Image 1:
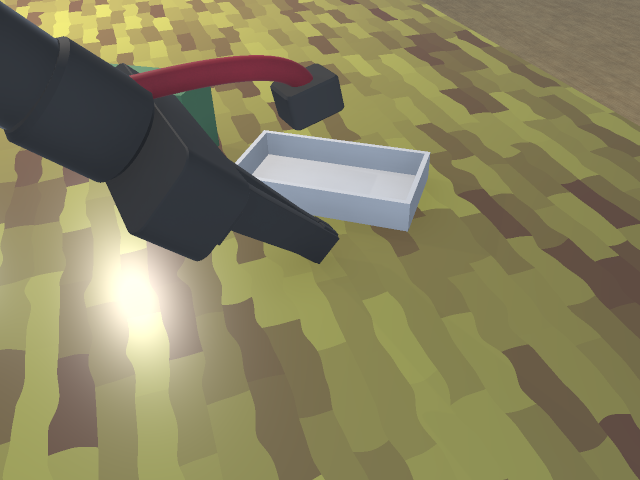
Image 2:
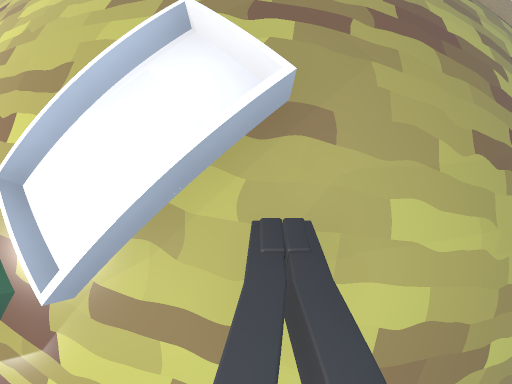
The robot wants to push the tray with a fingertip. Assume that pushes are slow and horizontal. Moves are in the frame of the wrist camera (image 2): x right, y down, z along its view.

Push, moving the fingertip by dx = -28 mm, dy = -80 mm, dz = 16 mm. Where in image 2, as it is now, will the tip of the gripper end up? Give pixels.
(215, 67)

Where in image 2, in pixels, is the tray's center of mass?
(117, 137)

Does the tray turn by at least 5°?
Yes
